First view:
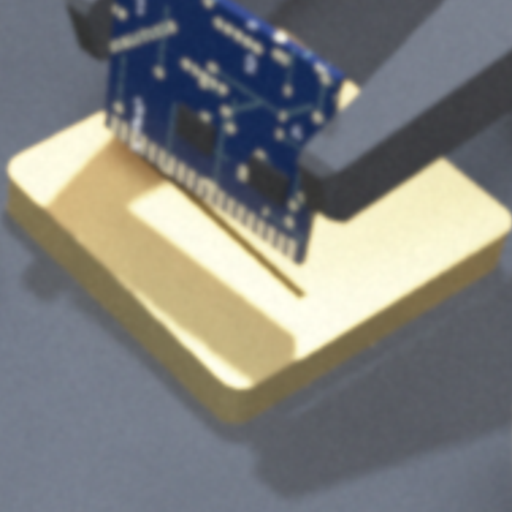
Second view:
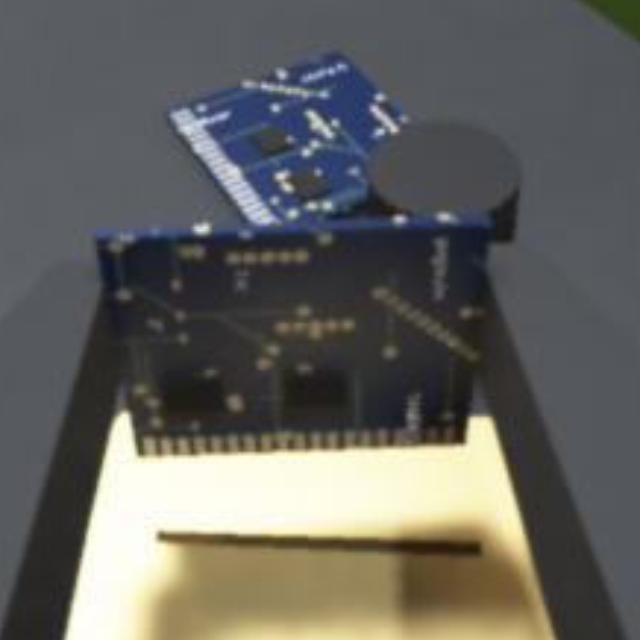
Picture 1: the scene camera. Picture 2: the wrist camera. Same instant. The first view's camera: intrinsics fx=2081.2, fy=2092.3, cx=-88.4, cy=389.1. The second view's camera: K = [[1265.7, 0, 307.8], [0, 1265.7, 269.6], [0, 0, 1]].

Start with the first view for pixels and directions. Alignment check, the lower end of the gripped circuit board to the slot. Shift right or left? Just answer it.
right
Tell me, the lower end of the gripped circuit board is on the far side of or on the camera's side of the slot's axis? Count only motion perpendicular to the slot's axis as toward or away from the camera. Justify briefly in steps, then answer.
The first view: lower end at [201, 193], slot at [215, 217]
The second view: lower end at [301, 448], slot at [316, 542]
Let g be the gap along the axis, d the offset away from the first view's camera, and s the offset to the right in the first view
s ≈ -2.7 mm
In the first view it looks 3.2 mm out along the axis: 0.7 g + 0.72 d = 3.2
In the second view it looks 11.3 mm out along the axis: 0.55 g - 0.69 d - 0.47 s = 11.3
Solving: g = 10.7 mm, d = -6.0 mm
Answer: camera's side
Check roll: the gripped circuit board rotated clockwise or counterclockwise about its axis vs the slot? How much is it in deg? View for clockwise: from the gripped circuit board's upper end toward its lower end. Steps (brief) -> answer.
Across its lower end, its midline runs from [107, 125] to [302, 265]
Matched to the slot, that would run from [117, 119] to [291, 272]
So it's rolled about 6° counterclockwise
Answer: 6° counterclockwise
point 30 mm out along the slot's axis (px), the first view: [241, 75]
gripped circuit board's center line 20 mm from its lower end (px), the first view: [216, 95]
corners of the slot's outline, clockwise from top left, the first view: [127, 145], [137, 139], [309, 294], [298, 301]
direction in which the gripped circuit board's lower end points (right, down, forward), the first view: [0.00, 0.64, 0.77]
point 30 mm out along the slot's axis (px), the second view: [306, 386]
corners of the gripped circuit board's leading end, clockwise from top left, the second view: [137, 450], [464, 437], [465, 447], [137, 460]
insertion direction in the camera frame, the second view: [0.04, 0.71, 0.70]
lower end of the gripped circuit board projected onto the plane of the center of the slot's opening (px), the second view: [305, 500]
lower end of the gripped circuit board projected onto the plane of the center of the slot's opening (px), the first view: [193, 242]
